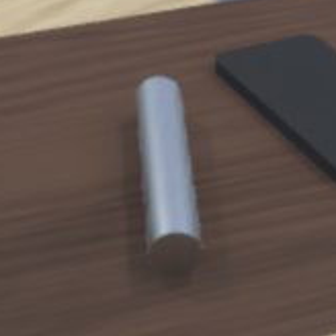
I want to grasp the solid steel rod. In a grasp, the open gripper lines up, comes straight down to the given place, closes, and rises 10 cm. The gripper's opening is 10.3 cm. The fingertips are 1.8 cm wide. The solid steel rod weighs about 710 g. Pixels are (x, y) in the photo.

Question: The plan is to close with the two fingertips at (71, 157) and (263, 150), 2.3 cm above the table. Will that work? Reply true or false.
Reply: false
